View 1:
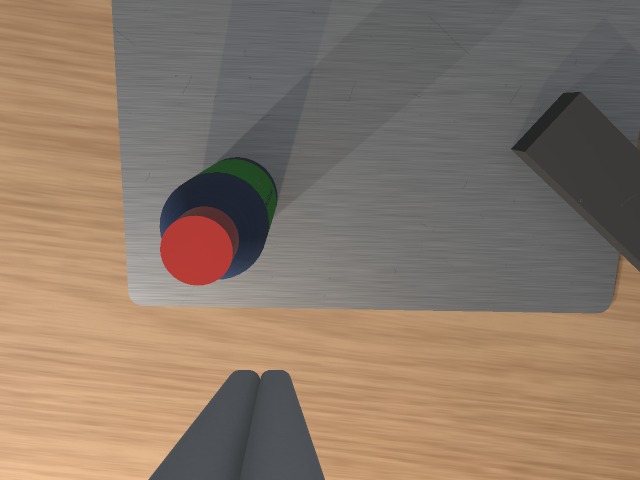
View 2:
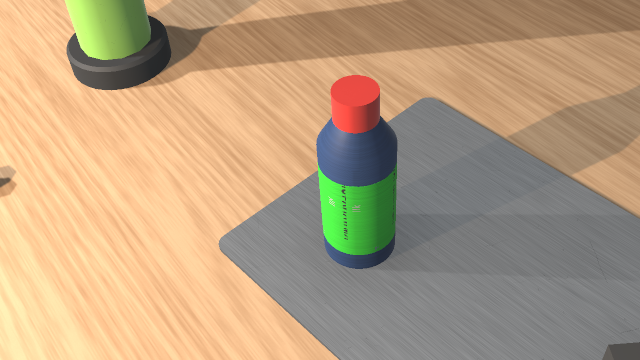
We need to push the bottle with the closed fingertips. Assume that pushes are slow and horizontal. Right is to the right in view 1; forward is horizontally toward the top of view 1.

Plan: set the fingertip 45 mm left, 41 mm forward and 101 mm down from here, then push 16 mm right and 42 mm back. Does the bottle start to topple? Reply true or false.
true
